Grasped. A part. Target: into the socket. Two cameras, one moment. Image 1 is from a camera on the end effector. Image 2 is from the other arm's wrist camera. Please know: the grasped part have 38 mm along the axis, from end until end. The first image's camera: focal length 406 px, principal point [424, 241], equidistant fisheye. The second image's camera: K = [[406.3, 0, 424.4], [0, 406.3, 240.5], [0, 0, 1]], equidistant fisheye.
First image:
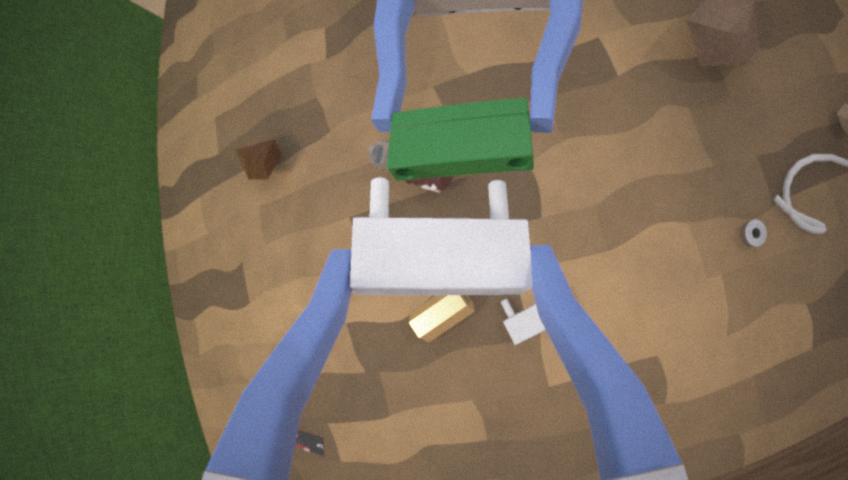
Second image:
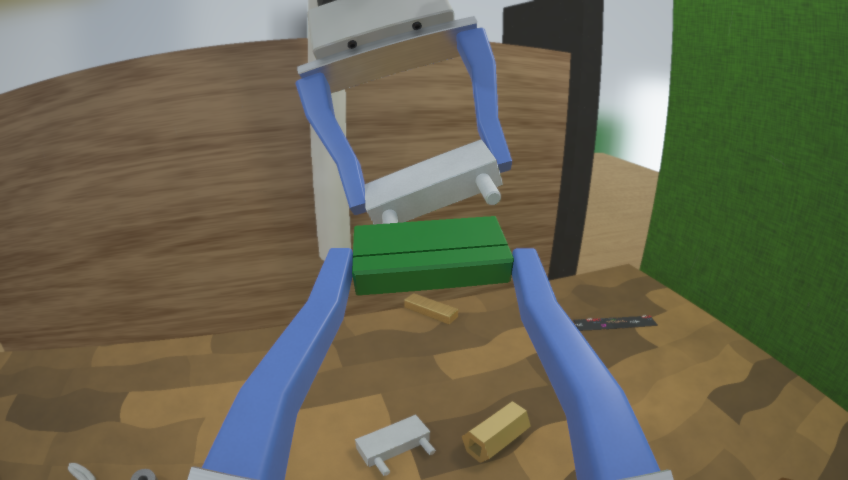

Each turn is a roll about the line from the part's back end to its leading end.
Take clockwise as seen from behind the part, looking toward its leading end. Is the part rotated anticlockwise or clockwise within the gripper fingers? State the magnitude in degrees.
Clockwise, 6°

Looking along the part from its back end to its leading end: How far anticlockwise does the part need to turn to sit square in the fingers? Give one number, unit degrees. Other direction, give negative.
6

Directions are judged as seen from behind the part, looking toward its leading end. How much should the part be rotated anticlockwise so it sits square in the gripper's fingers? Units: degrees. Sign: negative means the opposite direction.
6

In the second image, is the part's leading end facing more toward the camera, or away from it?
Toward
